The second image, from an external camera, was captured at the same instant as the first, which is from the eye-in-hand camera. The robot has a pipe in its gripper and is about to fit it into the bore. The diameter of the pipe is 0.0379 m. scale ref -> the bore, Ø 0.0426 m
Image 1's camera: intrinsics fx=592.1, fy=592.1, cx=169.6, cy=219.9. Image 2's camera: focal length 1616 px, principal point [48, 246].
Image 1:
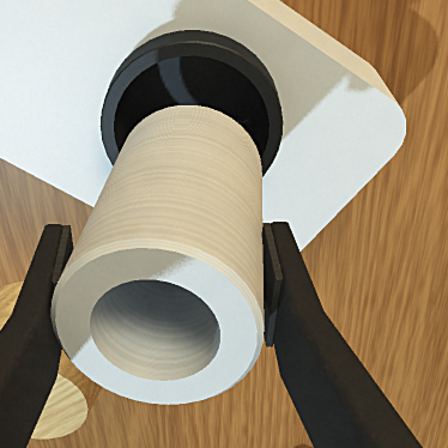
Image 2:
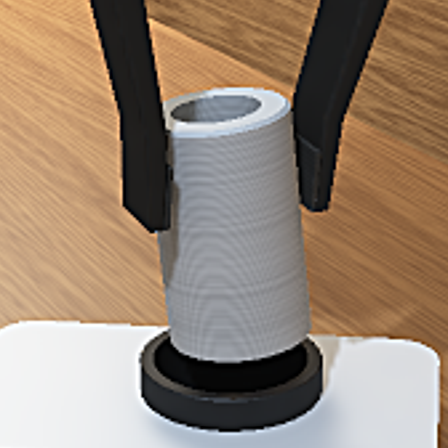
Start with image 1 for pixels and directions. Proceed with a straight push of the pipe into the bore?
Not yet. Tilt the pipe's rear end 4° to the right and 3° further from the camera, pivoting on its tip. Move the pipe 6.6 mm nearer to the camera. Then guide it straight in.
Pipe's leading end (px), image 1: [189, 173]
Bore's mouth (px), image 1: [190, 132]
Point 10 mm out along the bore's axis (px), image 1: [190, 148]
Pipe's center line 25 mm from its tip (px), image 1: [179, 221]
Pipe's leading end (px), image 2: [240, 330]
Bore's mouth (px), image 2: [230, 356]
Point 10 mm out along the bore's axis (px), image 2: [229, 324]
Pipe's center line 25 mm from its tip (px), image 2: [230, 244]
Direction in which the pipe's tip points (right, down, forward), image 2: [0.14, 0.92, 0.36]
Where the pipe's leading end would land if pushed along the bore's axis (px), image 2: [240, 366]
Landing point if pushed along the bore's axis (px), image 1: [190, 153]
